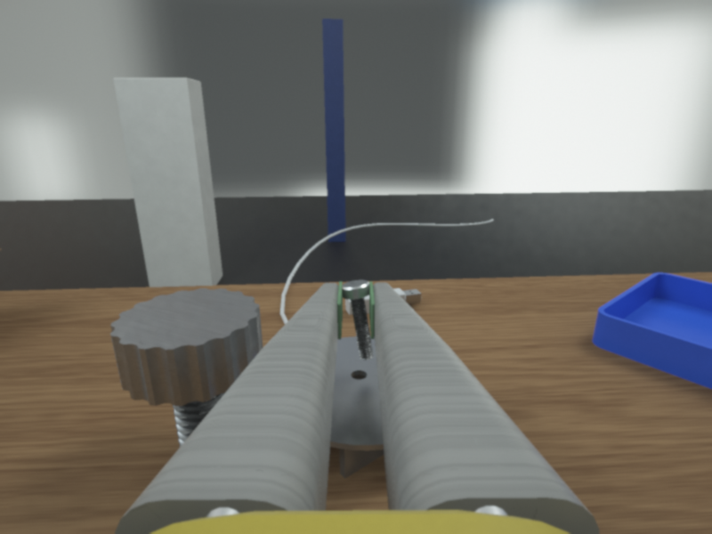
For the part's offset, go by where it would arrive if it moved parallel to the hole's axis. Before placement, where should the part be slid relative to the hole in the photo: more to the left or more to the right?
It should be slid more to the left.
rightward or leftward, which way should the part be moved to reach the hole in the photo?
leftward
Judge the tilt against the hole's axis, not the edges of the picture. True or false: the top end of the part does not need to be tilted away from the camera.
True
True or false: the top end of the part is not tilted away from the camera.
False
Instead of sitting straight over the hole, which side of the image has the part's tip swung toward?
Right
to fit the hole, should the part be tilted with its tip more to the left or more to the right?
left
